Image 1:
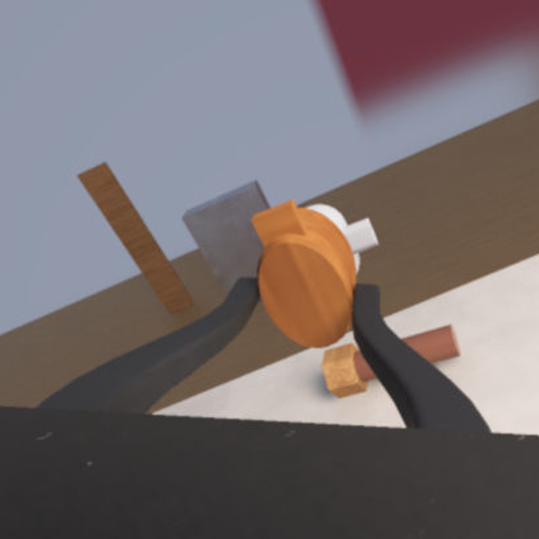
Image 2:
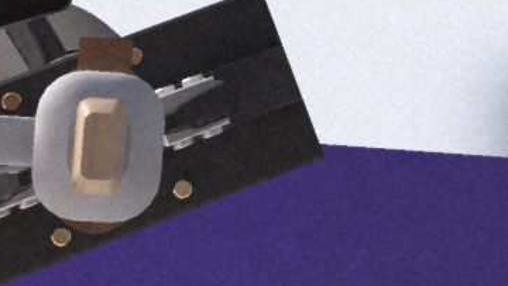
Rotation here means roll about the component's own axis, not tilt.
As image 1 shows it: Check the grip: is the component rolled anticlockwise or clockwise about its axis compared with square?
Anticlockwise
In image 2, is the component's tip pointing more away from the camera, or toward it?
Toward
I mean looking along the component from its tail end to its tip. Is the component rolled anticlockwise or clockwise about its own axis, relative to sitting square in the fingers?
Anticlockwise
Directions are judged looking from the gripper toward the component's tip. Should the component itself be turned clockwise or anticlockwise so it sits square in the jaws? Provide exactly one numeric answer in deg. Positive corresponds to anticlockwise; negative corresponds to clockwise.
-25
